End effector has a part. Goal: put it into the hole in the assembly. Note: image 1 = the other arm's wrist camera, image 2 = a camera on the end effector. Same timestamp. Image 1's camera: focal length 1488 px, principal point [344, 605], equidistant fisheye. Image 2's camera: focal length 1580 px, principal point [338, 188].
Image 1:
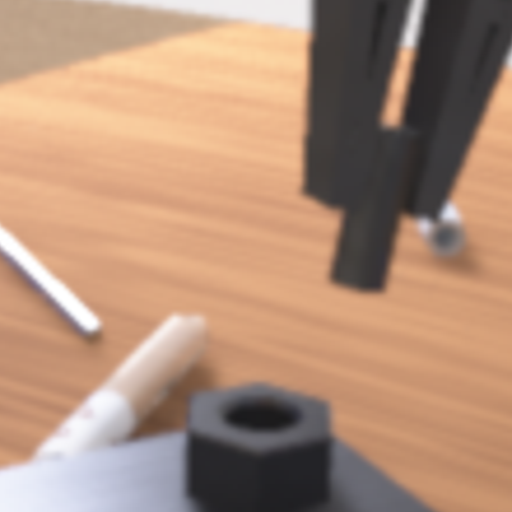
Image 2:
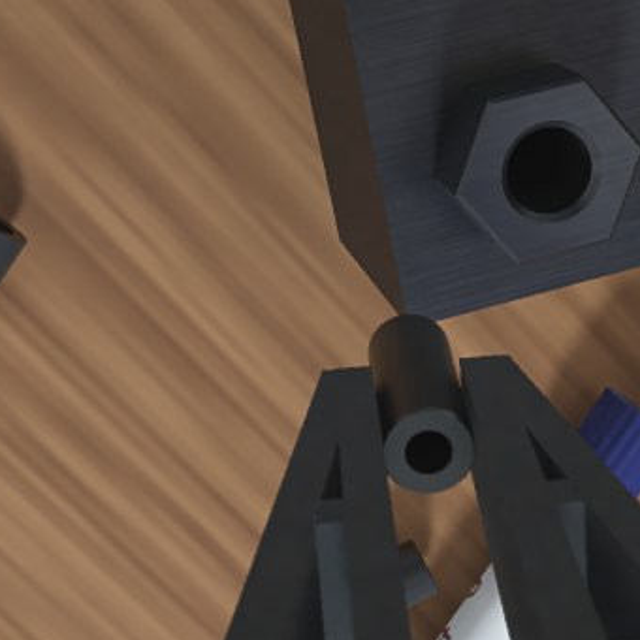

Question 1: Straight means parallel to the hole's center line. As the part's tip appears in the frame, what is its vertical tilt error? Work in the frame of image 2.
Tip tilted up

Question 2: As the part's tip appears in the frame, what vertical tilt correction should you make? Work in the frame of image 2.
Tip tilted down

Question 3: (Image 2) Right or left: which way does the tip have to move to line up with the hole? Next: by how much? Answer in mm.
Right, 16.1 mm

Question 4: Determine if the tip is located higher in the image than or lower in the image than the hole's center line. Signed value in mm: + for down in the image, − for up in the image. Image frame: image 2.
13.4

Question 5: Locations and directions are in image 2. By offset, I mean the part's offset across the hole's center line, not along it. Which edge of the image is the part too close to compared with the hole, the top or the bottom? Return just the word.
bottom

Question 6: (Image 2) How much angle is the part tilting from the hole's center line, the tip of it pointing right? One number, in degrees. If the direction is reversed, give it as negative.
10
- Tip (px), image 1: [356, 284]
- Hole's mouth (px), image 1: [260, 413]
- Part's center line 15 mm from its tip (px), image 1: [383, 165]
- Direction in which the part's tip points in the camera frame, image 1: [-0.21, 0.88, 0.42]
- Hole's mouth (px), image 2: [552, 172]
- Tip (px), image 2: [408, 352]
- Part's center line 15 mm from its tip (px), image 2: [423, 426]
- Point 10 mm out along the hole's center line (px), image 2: [590, 196]
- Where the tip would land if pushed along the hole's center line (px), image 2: [383, 319]
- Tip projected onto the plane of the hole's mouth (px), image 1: [350, 356]

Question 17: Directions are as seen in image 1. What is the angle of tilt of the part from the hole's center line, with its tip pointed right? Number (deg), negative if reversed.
-8

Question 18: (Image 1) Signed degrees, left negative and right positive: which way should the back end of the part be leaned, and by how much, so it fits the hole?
-8°
